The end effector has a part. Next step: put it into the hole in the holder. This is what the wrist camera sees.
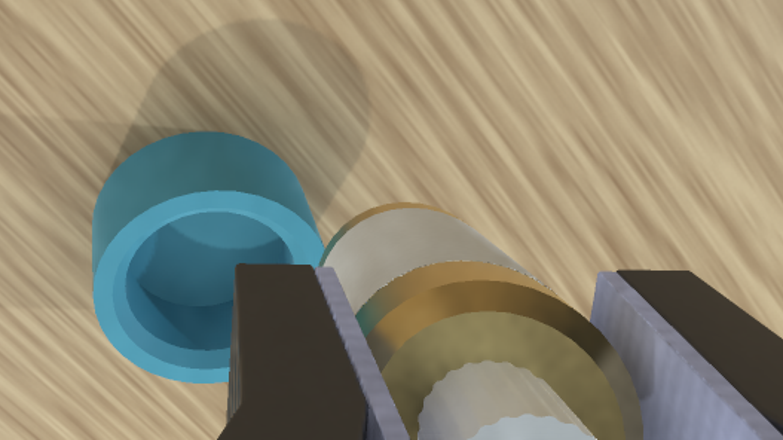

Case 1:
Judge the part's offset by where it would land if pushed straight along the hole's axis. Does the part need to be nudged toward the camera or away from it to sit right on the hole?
Away from it
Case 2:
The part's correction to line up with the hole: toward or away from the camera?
Away
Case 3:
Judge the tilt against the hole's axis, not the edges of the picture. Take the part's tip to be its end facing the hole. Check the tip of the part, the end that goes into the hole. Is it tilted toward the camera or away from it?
Away from it
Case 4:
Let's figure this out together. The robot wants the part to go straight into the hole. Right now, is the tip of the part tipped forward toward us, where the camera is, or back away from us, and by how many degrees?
Back away from us, 28 degrees.
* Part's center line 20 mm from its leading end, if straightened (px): [461, 407]
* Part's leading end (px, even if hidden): [405, 290]
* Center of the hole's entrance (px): [212, 291]
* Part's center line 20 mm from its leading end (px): [431, 331]
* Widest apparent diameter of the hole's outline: 174 px
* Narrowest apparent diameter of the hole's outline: 138 px
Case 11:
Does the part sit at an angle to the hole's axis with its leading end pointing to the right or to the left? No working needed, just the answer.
Right
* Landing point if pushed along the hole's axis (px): [368, 210]
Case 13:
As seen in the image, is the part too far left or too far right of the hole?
Too far right
